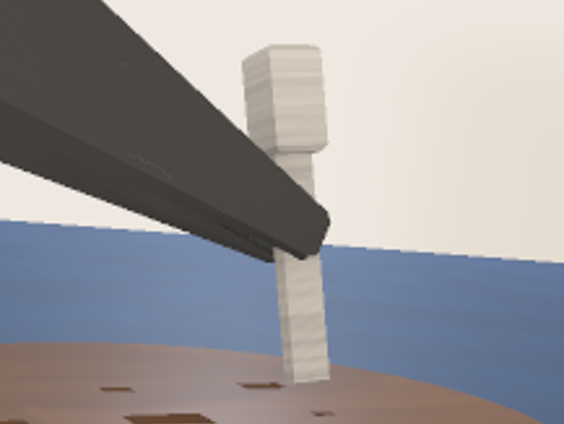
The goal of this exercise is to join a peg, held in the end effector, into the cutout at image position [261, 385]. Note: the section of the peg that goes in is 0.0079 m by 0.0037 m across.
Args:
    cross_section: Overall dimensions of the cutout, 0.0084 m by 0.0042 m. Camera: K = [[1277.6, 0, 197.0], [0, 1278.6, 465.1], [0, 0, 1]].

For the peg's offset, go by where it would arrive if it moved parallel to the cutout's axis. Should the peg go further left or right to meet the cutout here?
left

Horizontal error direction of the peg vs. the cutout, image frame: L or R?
R

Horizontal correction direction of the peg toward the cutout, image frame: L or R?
L

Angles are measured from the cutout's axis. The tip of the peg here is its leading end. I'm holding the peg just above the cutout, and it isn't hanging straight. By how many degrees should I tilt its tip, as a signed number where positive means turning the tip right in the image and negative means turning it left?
-10°

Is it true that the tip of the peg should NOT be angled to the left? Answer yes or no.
no

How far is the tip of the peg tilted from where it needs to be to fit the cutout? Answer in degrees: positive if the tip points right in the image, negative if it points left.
+10°

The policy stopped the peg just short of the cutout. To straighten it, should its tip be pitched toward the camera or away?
Its tip should be pitched away from the camera.

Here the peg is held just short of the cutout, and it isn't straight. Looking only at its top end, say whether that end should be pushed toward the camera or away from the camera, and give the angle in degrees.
Toward the camera, 8°
